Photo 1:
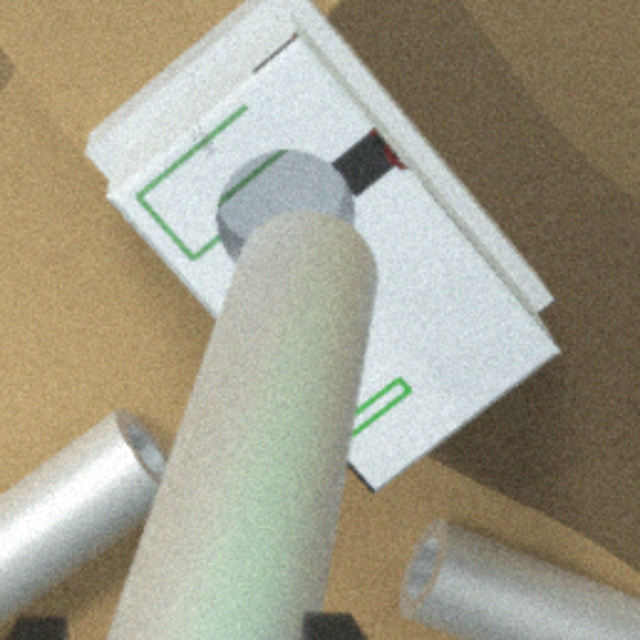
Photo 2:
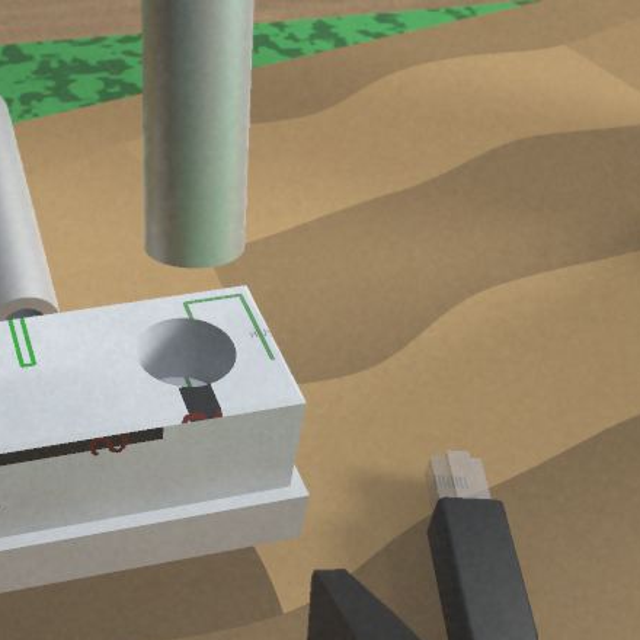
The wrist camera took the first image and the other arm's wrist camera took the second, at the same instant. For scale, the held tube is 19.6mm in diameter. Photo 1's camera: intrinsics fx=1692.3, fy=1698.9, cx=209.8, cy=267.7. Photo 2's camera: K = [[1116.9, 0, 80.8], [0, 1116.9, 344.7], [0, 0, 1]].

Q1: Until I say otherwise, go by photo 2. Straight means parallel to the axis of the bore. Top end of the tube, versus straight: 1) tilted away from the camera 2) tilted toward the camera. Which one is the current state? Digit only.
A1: 1

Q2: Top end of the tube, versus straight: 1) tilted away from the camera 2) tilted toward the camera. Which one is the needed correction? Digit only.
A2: 2

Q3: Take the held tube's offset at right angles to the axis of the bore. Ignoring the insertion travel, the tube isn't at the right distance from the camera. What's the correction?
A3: Move it farther from the camera.

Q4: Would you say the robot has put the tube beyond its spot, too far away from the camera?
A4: No

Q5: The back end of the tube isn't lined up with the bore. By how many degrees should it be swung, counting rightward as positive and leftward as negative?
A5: +4°
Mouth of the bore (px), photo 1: (285, 217)
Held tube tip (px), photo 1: (307, 275)
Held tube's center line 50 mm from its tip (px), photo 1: (257, 470)
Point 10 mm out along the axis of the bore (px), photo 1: (290, 236)
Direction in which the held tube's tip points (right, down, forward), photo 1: [0.16, -0.43, 0.89]
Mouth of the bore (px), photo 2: (185, 351)
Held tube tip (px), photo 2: (194, 246)
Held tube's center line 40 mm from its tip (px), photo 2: (196, 41)
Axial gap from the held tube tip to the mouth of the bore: 29.4 mm
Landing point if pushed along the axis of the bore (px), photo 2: (184, 354)
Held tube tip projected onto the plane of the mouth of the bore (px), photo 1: (293, 216)
